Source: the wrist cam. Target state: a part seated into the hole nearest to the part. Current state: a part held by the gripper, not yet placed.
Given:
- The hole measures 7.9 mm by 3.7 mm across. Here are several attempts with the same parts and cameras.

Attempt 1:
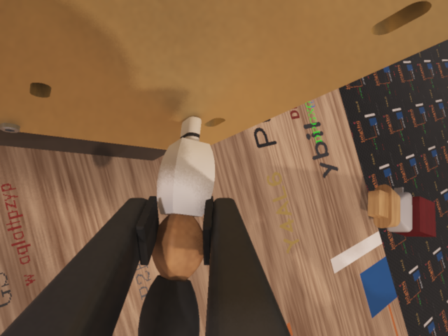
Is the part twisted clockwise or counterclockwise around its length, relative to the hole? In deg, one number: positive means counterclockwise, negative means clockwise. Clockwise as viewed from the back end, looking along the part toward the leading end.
3.0
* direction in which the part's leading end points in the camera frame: [0.09, -0.97, 0.22]
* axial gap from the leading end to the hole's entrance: 0.3 mm

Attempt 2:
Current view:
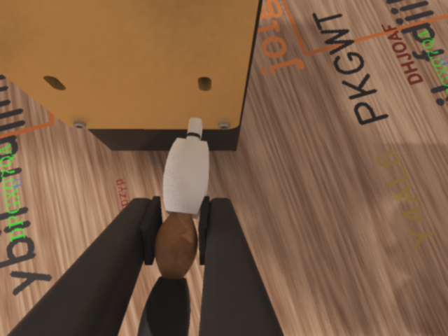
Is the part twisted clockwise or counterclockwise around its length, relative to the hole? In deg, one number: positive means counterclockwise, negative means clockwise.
-2.3
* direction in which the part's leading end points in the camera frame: [0.11, -0.95, 0.28]
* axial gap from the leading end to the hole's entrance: 11.4 mm

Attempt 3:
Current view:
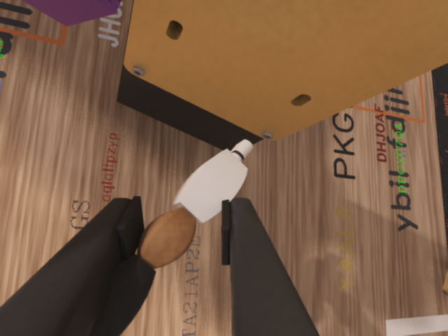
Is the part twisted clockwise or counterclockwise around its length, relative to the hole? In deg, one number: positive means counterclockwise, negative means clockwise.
1.7
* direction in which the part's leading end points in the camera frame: [0.61, -0.70, 0.38]
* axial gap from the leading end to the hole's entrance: 20.3 mm

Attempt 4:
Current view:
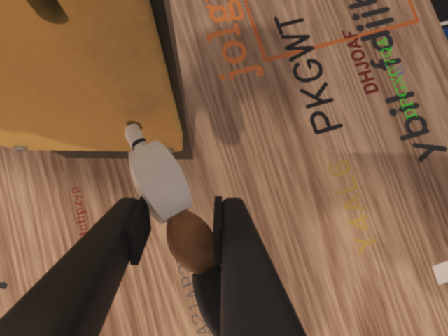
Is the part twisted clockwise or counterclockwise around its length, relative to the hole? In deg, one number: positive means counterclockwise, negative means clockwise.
-13.2
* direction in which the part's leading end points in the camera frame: [-0.49, -0.87, 0.12]
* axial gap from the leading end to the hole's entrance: 3.2 mm

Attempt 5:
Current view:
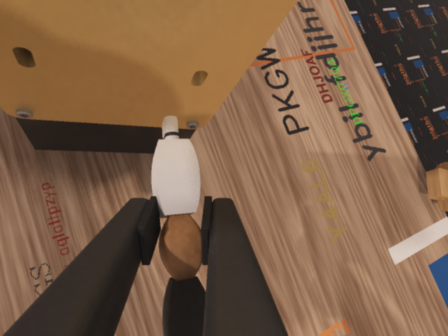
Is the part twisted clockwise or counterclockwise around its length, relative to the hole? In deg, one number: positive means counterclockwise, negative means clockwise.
3.2
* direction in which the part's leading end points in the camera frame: [-0.12, -0.97, 0.20]
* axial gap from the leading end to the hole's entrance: 11.7 mm

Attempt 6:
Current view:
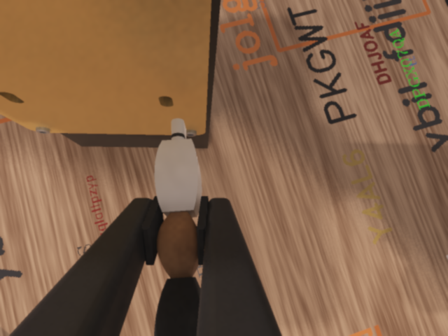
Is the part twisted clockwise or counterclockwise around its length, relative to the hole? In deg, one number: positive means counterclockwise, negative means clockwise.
4.0
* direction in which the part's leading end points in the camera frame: [-0.06, -0.94, 0.33]
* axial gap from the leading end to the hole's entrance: 6.8 mm
